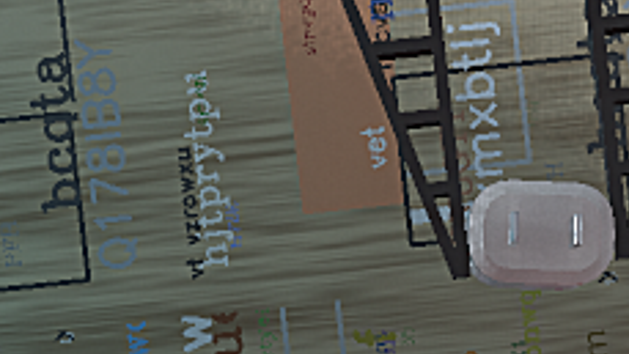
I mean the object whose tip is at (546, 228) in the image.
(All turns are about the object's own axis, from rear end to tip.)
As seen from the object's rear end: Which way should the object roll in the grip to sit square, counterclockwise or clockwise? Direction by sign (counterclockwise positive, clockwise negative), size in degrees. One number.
-9
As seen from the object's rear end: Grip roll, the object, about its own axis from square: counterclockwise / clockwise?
counterclockwise
